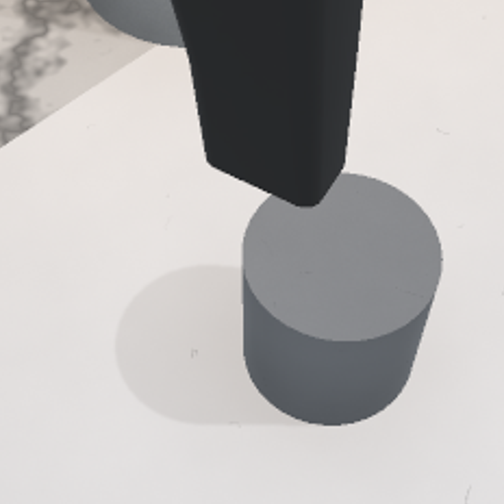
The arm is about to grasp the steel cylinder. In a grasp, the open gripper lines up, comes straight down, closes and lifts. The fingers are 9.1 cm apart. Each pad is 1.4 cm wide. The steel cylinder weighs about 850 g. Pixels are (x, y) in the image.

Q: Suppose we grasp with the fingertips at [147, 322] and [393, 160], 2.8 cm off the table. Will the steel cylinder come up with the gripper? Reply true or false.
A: false
